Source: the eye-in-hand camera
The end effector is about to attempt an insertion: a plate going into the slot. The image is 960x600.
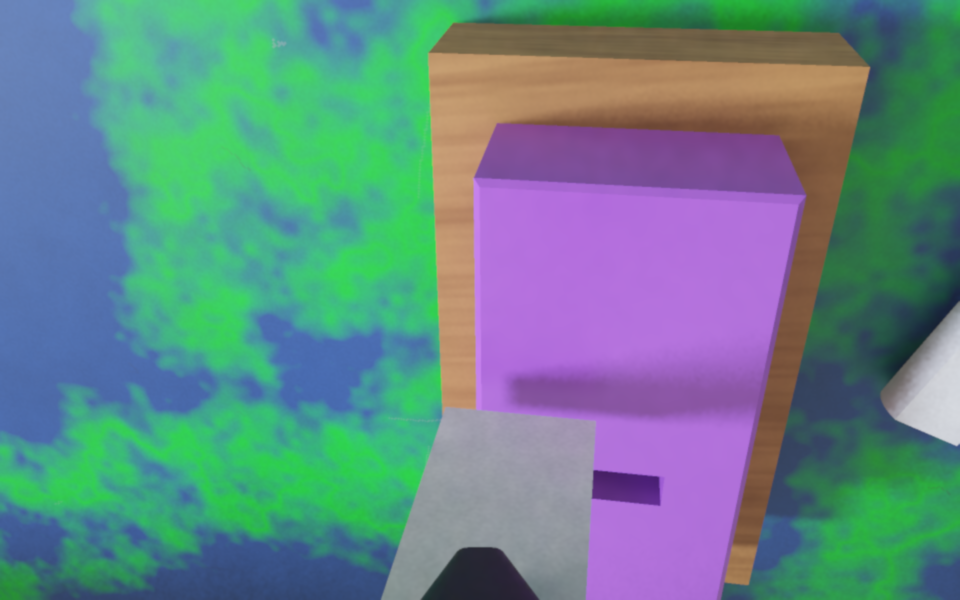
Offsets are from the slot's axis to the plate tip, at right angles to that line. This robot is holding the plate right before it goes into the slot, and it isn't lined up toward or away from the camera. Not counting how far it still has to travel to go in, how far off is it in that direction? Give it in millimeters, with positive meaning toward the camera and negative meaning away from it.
+16.9 mm
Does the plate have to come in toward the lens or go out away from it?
out
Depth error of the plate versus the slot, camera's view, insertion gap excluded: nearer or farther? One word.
nearer
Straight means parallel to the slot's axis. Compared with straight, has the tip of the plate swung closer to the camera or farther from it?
farther
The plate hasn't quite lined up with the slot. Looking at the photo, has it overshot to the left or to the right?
It has overshot to the left.
